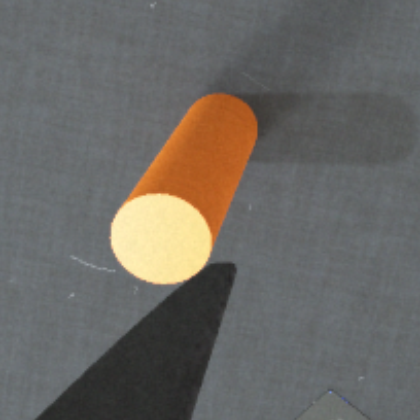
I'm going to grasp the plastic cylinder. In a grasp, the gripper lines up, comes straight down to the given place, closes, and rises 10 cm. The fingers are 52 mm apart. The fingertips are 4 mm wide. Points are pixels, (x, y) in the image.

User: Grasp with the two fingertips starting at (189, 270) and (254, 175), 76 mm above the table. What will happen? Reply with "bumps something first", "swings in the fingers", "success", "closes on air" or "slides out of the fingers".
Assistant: slides out of the fingers
